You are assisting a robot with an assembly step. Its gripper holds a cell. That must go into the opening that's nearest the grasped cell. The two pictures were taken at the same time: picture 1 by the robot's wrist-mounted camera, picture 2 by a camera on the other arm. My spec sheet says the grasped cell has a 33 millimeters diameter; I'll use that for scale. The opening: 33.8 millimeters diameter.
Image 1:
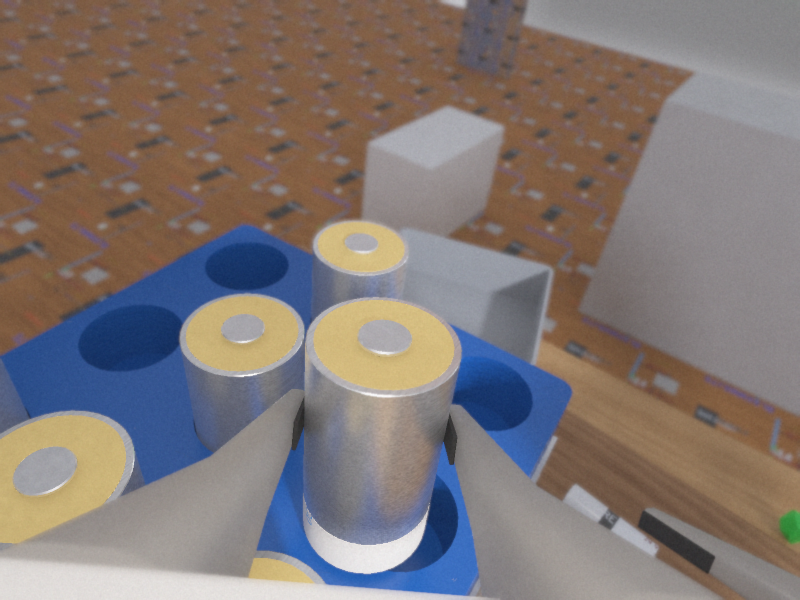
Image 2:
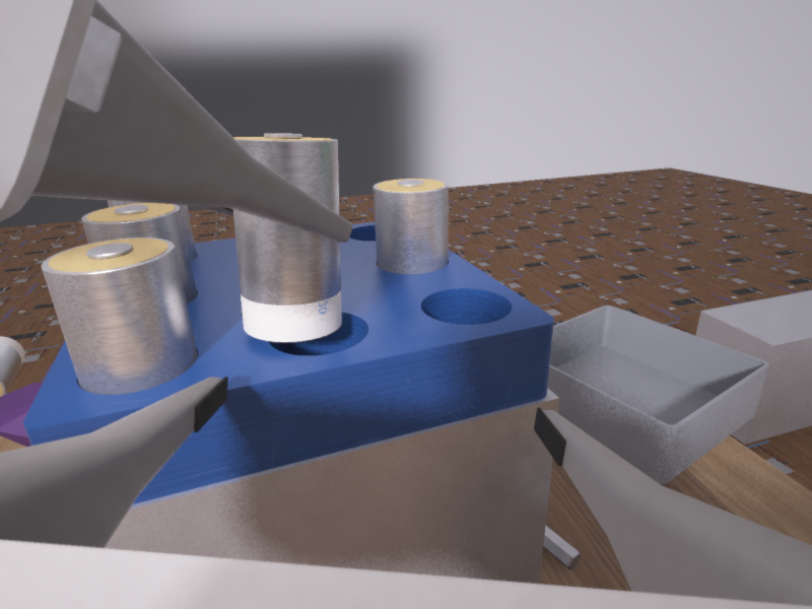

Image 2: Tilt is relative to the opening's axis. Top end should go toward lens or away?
toward
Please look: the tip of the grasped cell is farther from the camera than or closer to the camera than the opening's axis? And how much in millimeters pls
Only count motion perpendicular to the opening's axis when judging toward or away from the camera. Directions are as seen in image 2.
5.4 mm farther
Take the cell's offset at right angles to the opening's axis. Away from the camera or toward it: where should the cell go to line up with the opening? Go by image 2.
Toward it
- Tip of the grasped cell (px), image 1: (364, 515)
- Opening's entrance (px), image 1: (398, 511)
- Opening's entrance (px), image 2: (319, 331)
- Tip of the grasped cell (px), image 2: (293, 324)
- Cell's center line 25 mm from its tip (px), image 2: (289, 253)
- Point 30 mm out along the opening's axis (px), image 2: (310, 246)
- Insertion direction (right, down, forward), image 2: [0.03, 0.92, 0.40]
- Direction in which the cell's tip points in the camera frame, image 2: [-0.02, 0.94, 0.33]
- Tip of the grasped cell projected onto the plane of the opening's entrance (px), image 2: (294, 327)
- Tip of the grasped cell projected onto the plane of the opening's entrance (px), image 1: (364, 518)
